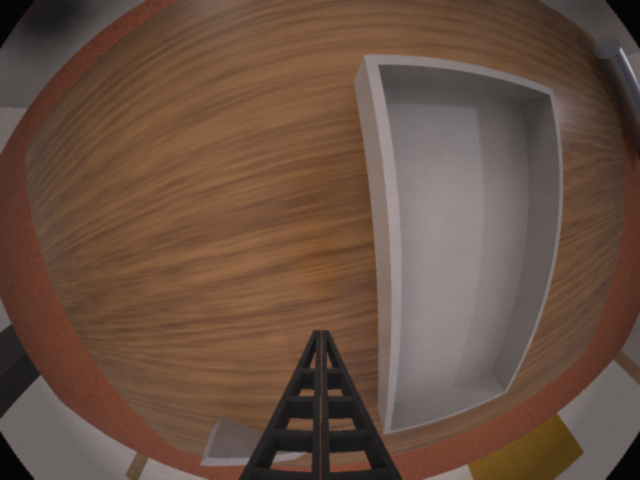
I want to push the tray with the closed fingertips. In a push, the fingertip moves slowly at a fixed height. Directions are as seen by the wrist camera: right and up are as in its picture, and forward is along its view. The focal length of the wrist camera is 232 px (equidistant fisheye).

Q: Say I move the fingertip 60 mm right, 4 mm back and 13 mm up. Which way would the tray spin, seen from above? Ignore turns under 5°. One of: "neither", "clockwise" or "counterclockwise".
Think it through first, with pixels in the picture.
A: The push goes from (321, 337) to (453, 305).
In the picture, it goes mostly right.
The center of mass is at (471, 283). Projected to the push's height, it's at (482, 293).
The push's line passes through the center of mass.
Pushing right, through the center of mass, slides it with almost no turn.
Answer: neither
